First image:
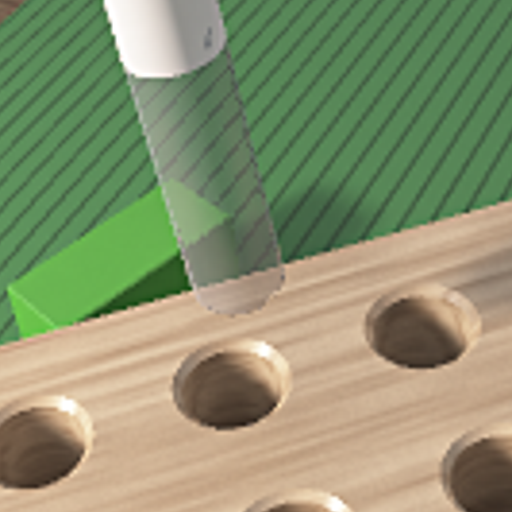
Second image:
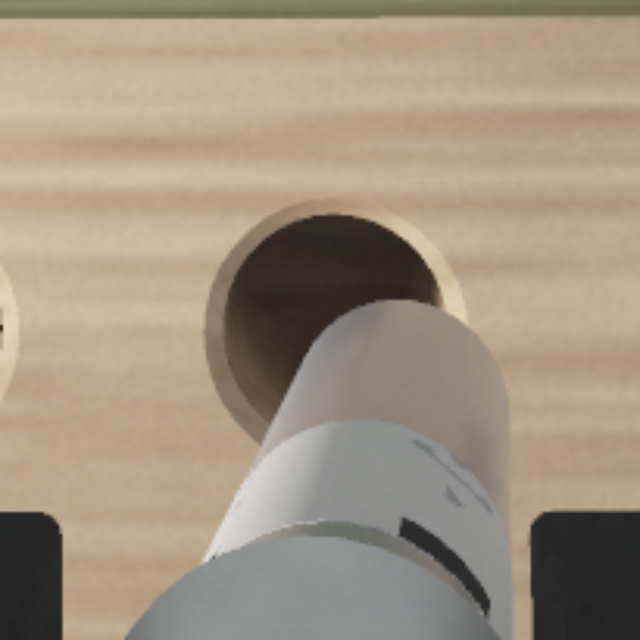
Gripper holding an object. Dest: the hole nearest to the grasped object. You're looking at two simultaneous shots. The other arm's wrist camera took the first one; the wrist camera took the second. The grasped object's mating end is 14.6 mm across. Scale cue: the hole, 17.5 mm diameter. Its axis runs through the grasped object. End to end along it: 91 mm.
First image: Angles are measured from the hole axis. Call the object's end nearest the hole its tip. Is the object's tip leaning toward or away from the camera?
It's leaning toward the camera.
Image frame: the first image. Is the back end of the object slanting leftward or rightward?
It slants leftward.
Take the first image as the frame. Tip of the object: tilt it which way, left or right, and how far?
6° to the left
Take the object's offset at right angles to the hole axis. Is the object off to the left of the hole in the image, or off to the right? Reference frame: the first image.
It's off to the right.
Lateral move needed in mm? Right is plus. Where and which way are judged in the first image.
-4.0 mm
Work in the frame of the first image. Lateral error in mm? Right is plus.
4.0 mm
